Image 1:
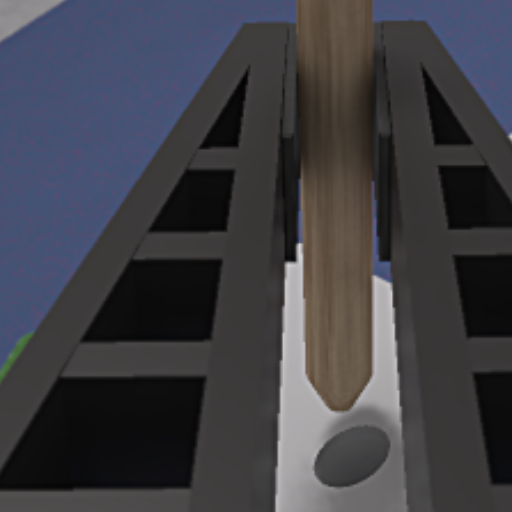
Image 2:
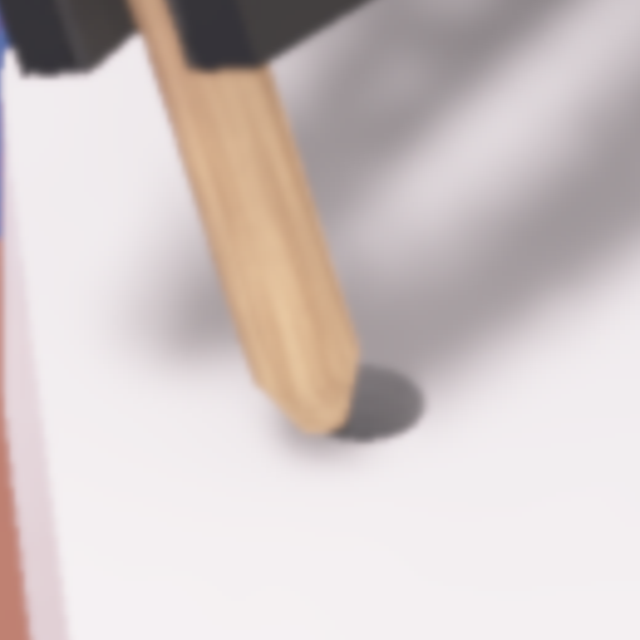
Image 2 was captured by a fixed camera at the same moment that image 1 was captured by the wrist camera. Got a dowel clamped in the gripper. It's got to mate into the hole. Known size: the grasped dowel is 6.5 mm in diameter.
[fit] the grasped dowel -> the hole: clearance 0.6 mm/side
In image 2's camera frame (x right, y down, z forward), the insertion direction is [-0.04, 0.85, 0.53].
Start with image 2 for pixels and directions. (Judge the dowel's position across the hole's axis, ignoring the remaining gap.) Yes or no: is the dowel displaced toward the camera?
Yes
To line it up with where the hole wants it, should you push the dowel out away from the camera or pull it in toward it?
Push out
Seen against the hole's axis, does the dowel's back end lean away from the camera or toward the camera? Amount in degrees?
away, 10°
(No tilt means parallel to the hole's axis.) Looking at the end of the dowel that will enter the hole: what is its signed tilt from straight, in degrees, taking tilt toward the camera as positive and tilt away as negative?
10°
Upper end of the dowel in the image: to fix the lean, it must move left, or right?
right
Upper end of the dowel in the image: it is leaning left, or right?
left
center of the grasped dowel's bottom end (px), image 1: [339, 403]
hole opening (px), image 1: [351, 455]
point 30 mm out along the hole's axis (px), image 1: [224, 198]
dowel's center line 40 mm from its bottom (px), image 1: [334, 24]
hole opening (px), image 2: [361, 402]
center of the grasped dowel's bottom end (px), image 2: [324, 422]
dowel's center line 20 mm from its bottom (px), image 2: [226, 115]
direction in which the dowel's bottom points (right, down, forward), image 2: [0.27, 0.89, 0.36]
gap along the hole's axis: 2 mm
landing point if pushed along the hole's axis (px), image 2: [322, 450]
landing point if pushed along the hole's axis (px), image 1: [347, 418]
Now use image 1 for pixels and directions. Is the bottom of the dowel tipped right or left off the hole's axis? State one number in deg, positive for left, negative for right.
20
